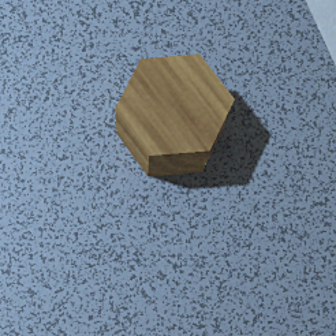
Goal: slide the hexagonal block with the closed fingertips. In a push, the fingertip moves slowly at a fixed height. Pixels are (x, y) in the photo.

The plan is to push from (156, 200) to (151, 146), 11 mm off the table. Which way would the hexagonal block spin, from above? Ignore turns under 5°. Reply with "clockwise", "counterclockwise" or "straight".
clockwise
